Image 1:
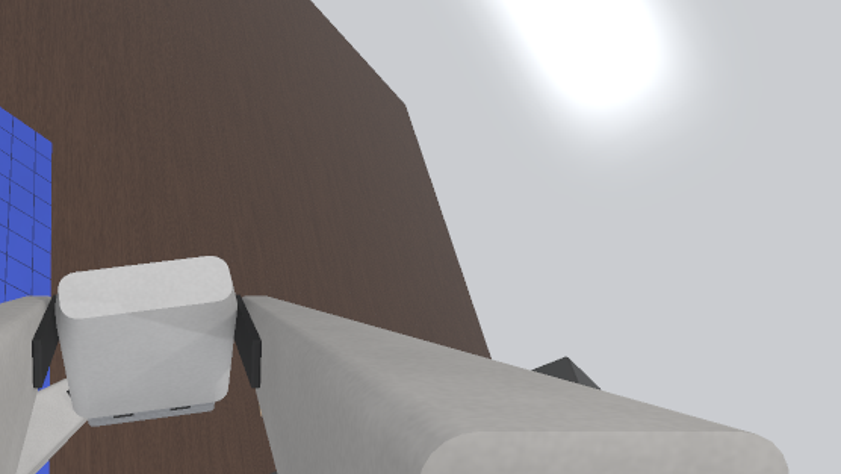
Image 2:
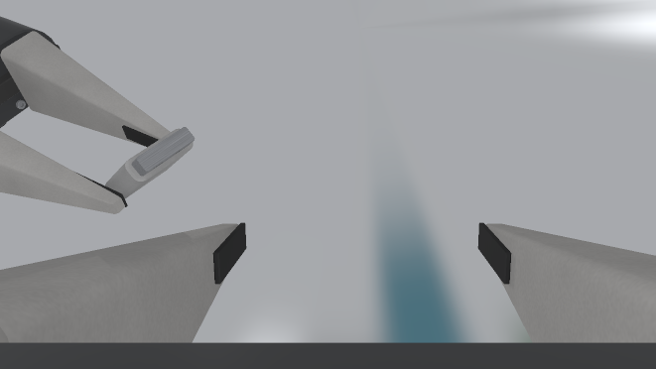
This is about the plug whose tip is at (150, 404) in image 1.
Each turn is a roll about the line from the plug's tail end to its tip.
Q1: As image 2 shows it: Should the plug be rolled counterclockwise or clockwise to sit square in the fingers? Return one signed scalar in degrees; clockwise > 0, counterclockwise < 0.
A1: -8

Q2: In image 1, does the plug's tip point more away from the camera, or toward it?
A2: away
